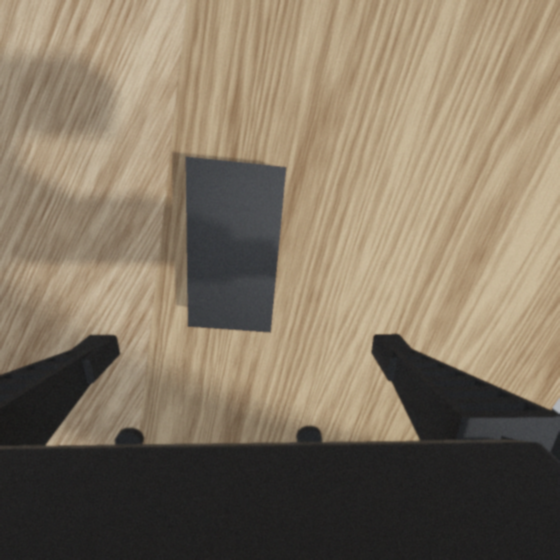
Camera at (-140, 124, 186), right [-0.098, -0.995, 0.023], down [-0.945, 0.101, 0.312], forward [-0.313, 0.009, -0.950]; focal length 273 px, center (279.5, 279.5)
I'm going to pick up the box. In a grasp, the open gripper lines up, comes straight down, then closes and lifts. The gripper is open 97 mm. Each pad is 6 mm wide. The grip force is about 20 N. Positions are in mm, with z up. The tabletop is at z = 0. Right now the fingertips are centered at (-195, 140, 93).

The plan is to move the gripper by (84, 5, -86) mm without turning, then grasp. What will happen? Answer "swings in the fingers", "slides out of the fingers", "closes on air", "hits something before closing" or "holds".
closes on air
